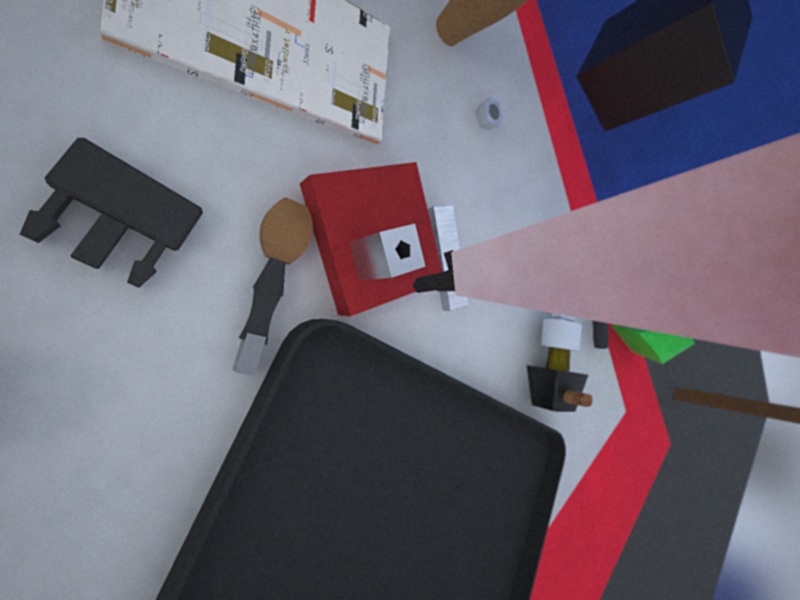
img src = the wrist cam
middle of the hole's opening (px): (403, 250)
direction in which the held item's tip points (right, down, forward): [-0.50, 0.06, 0.87]
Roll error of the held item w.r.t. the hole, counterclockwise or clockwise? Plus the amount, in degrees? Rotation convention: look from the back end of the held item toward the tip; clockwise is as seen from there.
0°
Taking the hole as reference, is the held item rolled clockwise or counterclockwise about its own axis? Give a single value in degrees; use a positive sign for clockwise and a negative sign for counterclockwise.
0
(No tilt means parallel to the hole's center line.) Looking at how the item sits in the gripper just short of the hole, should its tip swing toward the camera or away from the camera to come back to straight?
Its tip should swing 3° toward the camera.
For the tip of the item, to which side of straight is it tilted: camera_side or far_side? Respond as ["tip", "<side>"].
["tip", "far_side"]
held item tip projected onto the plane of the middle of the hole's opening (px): (415, 285)
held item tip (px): (418, 285)
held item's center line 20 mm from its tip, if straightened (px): (451, 283)
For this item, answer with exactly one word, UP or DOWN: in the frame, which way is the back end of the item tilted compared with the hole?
UP
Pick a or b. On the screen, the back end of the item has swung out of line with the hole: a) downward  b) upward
b
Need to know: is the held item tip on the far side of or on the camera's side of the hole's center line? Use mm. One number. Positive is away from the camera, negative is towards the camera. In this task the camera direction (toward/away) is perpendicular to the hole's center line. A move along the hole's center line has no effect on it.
+3.9
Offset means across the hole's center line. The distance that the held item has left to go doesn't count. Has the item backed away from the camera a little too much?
Yes
